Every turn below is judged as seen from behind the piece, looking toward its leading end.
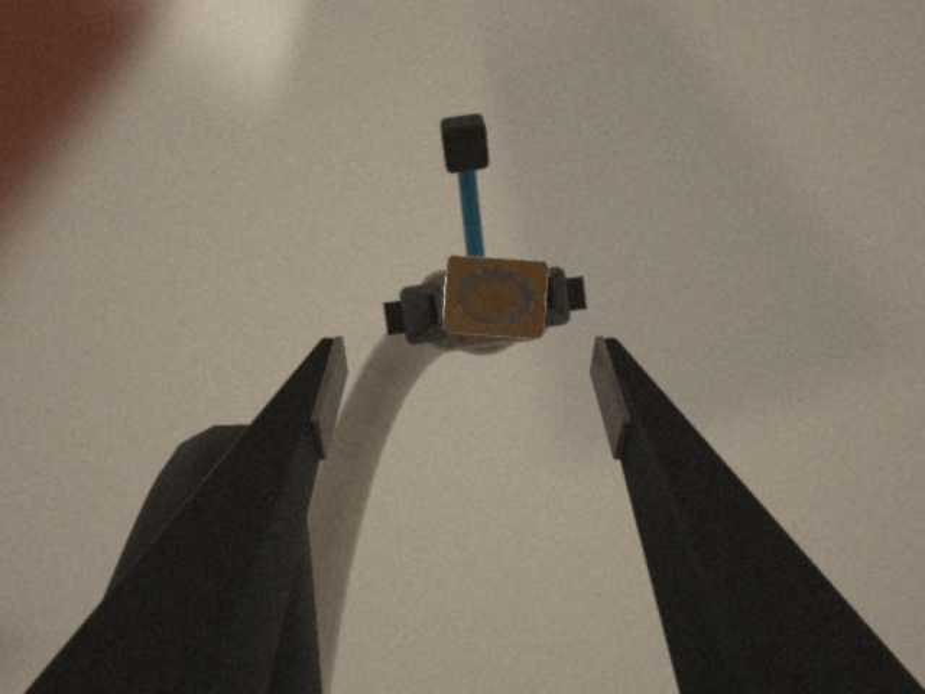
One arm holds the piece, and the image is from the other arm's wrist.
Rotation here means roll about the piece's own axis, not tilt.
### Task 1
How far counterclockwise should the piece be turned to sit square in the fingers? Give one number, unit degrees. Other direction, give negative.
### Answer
-11
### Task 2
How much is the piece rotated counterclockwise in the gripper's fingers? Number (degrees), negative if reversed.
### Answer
11
